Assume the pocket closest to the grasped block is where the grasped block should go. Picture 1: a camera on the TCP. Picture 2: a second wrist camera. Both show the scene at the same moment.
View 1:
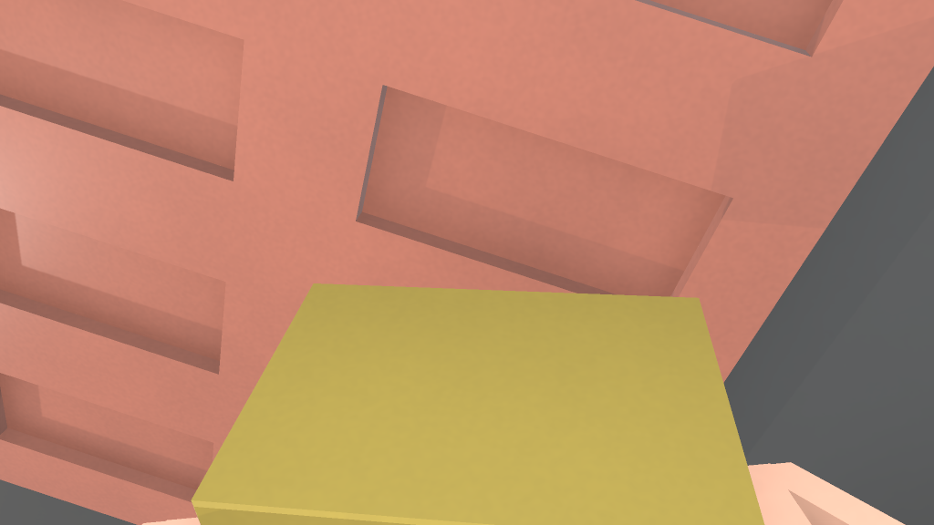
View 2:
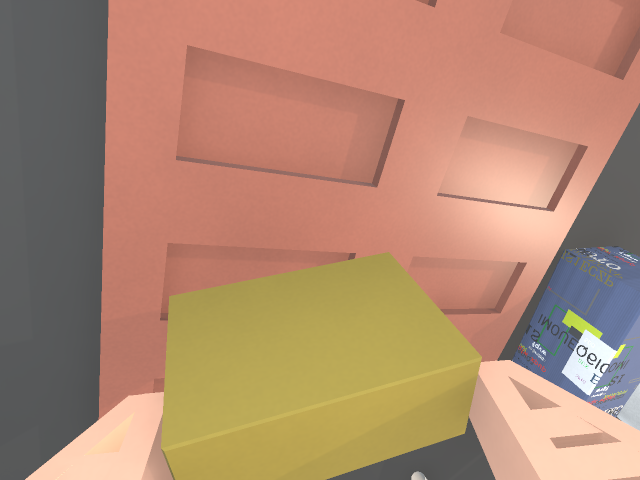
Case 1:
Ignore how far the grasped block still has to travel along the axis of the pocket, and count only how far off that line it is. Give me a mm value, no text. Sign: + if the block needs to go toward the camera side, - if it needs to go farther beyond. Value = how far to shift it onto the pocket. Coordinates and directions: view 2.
-6.7
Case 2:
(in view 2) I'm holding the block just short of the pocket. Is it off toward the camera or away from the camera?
It's off toward the camera.
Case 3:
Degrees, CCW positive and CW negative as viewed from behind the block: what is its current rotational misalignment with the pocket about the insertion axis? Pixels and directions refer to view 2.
17°
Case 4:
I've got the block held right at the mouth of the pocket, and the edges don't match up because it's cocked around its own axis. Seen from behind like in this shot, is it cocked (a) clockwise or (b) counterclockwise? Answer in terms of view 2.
b
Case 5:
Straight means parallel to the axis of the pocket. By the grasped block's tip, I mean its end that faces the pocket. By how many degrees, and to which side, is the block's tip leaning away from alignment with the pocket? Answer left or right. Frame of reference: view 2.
3 degrees, right
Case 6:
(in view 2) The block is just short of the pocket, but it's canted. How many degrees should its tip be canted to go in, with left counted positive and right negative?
+3°
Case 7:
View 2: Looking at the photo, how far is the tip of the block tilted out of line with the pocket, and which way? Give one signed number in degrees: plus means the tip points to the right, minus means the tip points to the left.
3°
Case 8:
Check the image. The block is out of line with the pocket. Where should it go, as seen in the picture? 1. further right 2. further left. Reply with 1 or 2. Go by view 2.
2
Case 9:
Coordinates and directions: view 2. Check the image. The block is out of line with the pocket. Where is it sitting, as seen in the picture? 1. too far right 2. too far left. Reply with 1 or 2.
1
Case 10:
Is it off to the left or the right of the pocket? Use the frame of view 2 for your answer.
right
